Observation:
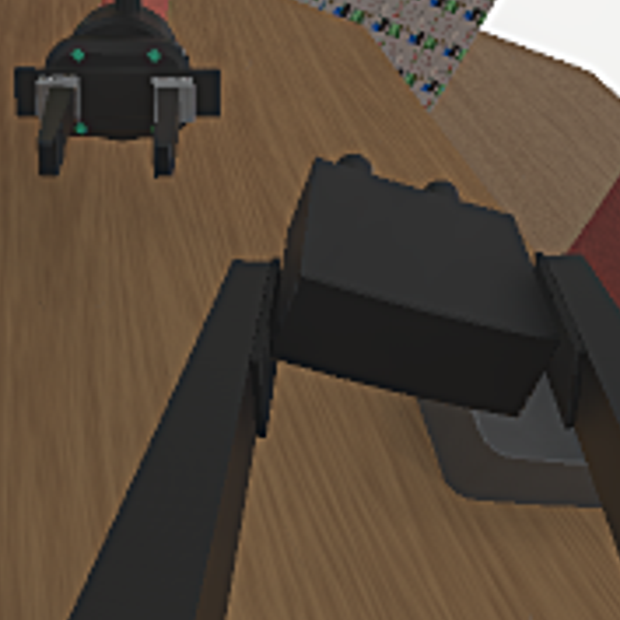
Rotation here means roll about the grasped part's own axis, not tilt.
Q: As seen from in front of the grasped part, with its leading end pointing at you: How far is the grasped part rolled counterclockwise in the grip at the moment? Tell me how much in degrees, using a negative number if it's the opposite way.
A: 19

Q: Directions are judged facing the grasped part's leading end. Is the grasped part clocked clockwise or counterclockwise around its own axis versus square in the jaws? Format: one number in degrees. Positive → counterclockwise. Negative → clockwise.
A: 19

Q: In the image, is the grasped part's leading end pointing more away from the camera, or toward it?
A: away
